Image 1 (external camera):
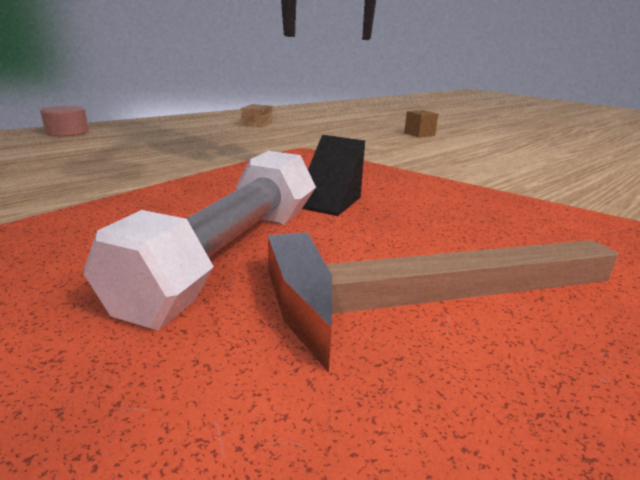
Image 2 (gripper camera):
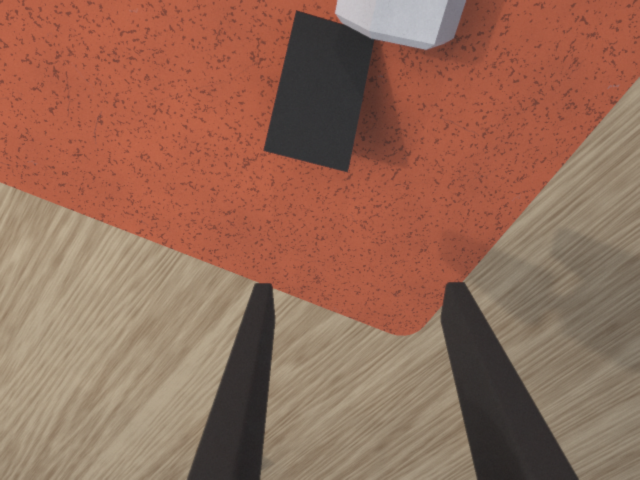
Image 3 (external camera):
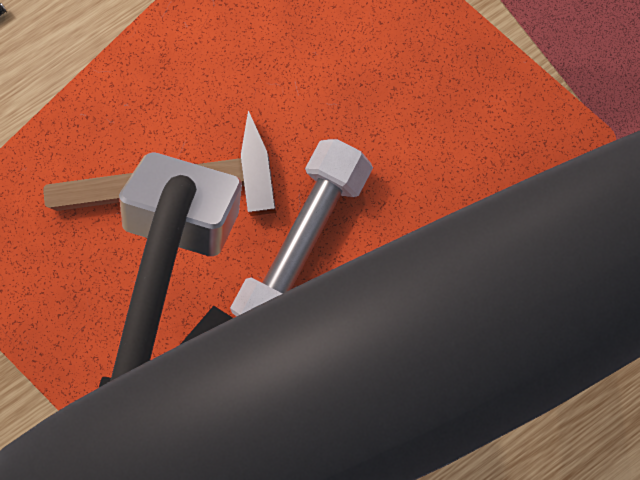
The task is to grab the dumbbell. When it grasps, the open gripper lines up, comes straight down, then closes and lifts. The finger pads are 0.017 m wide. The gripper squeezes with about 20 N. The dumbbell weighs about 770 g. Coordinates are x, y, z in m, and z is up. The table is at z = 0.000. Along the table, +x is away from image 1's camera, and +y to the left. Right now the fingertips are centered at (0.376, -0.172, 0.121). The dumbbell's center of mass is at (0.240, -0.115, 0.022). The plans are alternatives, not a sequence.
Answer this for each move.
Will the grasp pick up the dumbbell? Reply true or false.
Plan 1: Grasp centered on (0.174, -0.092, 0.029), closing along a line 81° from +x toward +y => false
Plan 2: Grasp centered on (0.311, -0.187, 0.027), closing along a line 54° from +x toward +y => false
